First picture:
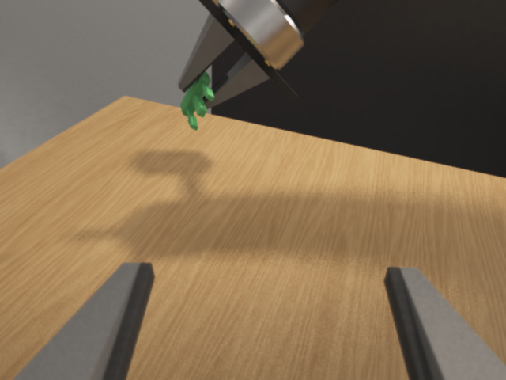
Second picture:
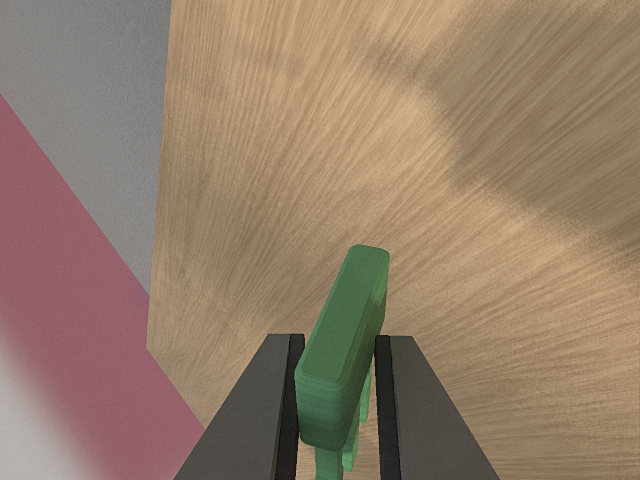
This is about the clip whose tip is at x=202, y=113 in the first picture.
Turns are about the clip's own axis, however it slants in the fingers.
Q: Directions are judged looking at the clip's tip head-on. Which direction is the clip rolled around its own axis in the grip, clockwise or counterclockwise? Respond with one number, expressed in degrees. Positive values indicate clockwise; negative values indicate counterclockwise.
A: -16
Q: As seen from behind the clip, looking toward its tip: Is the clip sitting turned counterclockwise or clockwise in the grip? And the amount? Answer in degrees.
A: Clockwise, 16°
